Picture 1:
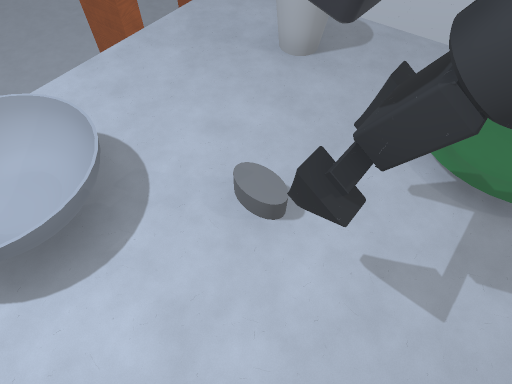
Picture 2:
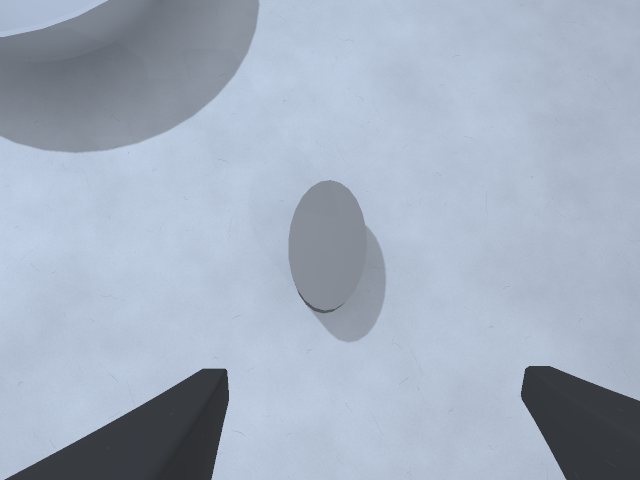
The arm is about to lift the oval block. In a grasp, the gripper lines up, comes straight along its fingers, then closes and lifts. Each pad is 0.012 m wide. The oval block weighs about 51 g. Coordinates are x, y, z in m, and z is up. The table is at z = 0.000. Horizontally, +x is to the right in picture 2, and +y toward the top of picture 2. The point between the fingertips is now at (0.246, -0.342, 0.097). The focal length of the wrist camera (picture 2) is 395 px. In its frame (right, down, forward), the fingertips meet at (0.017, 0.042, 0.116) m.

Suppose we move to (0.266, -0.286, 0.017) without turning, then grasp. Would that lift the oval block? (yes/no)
no

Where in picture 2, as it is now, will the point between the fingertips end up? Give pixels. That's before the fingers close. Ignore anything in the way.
(387, 251)

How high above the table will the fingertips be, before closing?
0.017 m

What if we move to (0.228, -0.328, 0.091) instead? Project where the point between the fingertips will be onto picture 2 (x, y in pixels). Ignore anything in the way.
(313, 333)
